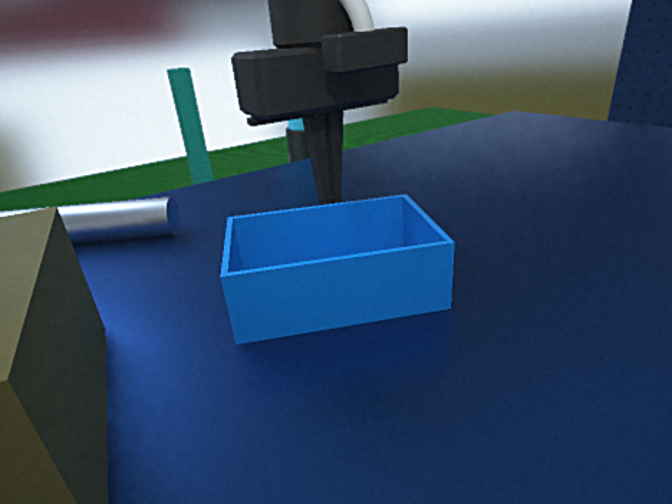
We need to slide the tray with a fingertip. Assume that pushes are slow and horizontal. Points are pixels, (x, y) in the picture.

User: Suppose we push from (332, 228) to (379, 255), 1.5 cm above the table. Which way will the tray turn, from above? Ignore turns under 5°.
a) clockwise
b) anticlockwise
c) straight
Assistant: a
